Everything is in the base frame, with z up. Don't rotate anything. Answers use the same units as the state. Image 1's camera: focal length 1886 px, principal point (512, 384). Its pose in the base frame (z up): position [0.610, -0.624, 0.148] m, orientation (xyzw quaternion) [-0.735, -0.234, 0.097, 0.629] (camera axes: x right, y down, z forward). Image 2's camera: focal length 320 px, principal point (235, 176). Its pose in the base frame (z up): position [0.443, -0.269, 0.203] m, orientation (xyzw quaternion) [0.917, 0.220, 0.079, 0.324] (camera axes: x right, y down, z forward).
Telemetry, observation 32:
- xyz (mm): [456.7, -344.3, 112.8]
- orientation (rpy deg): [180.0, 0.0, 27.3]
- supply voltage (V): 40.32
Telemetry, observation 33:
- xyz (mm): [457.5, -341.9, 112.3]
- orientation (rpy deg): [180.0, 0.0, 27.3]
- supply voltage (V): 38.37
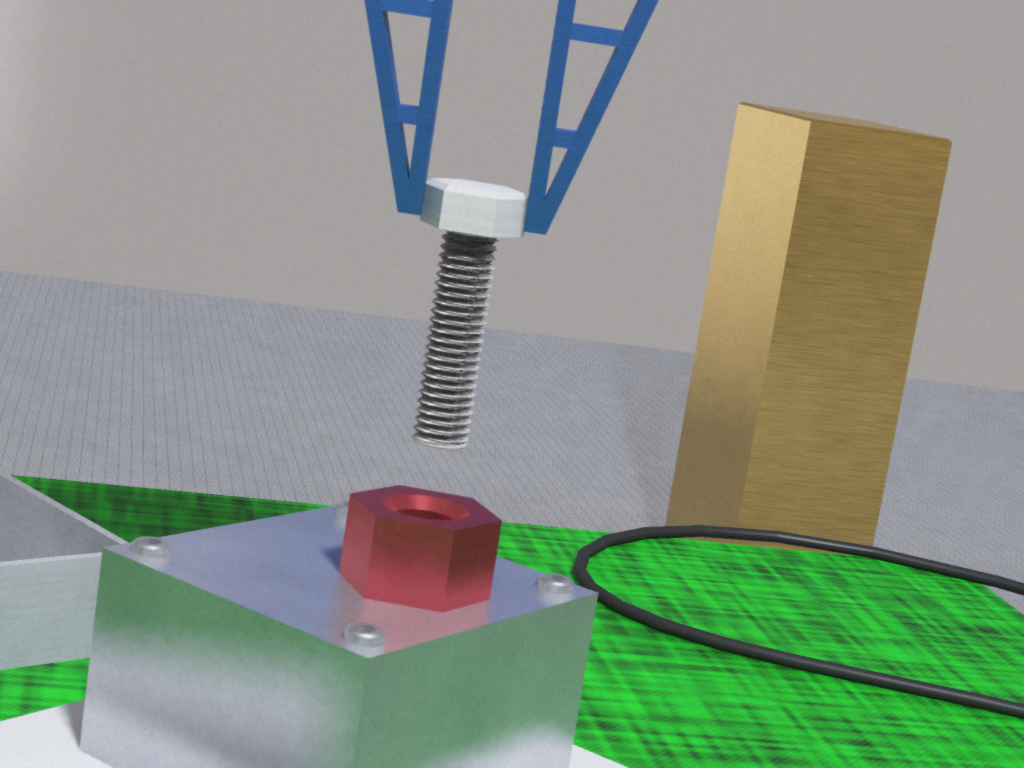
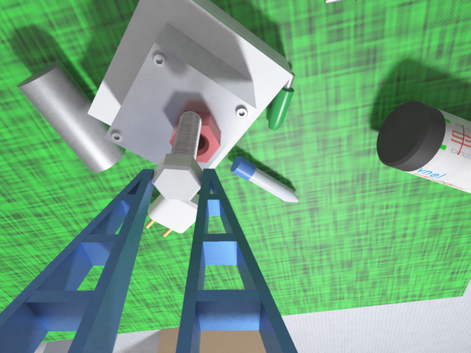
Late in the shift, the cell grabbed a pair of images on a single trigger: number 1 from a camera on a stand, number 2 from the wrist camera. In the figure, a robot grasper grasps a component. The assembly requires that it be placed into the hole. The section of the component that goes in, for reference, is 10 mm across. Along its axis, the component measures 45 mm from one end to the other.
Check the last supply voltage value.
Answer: 38.37 V
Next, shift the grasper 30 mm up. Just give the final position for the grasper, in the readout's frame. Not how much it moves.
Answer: [457.5, -341.9, 142.3]
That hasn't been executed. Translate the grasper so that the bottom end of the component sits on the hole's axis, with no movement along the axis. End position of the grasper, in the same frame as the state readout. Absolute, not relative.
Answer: [465.2, -357.5, 112.3]
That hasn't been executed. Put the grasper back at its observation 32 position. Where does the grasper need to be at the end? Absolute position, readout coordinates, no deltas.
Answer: [456.7, -344.3, 112.8]
